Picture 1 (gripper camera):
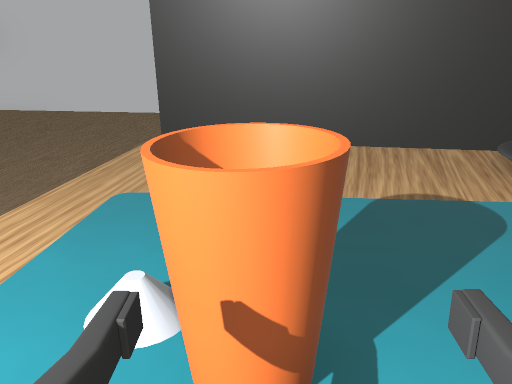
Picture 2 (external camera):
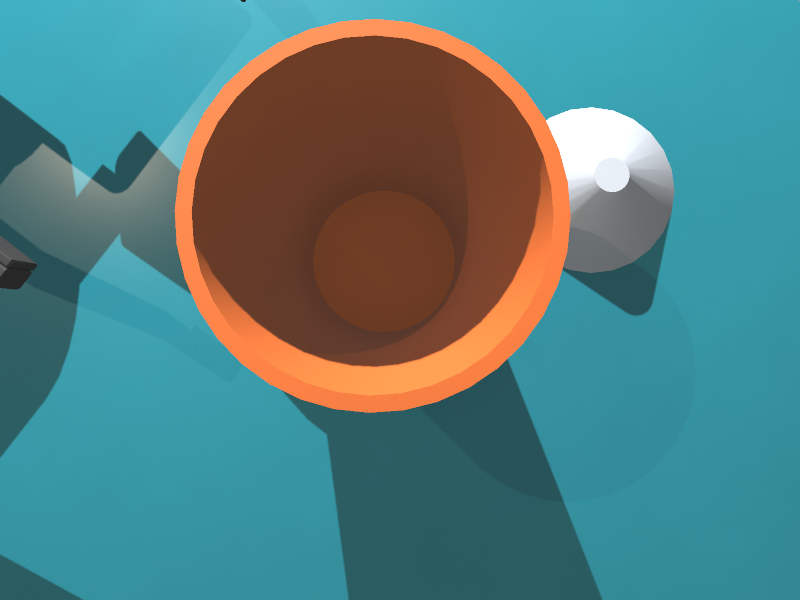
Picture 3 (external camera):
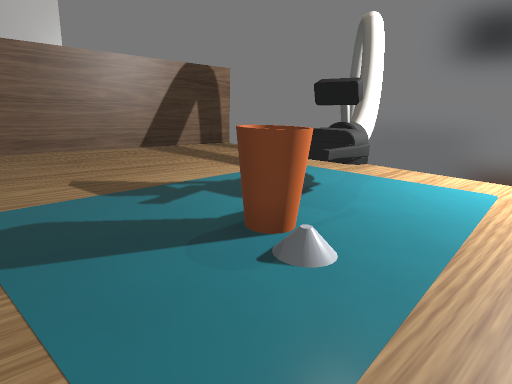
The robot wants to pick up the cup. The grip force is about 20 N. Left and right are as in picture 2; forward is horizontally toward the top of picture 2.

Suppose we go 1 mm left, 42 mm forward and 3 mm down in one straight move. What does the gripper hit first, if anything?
Nothing
